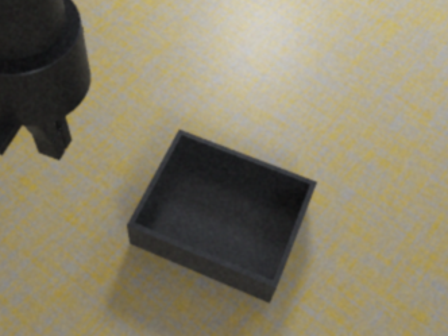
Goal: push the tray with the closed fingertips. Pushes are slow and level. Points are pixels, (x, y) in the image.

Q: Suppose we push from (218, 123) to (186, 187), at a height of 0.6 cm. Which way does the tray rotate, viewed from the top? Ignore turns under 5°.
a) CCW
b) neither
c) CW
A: a
